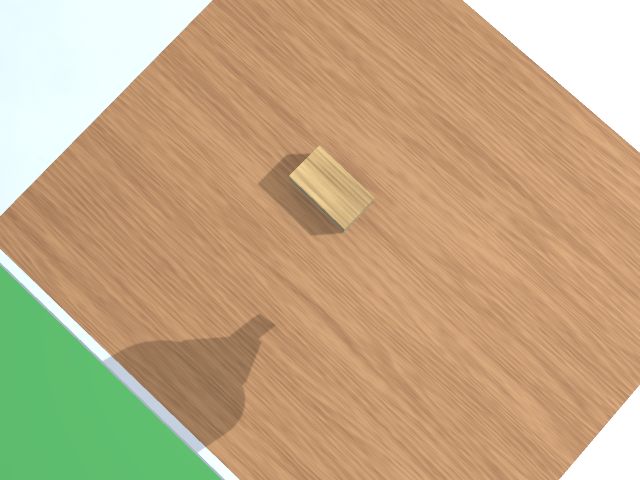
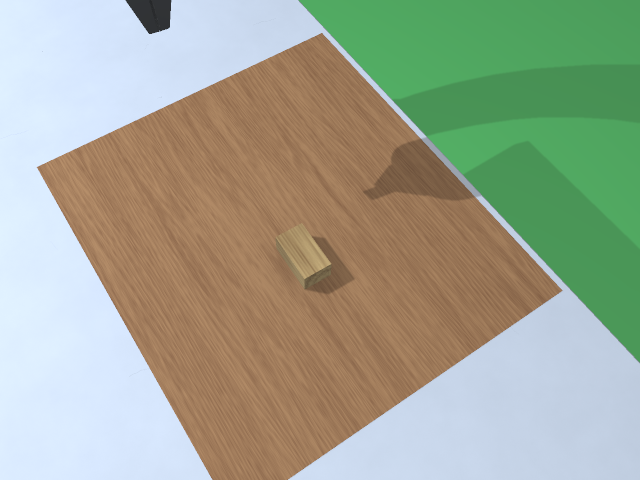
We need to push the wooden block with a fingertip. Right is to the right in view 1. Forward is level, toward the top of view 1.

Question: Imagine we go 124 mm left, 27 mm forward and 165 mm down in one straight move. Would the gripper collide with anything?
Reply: No.
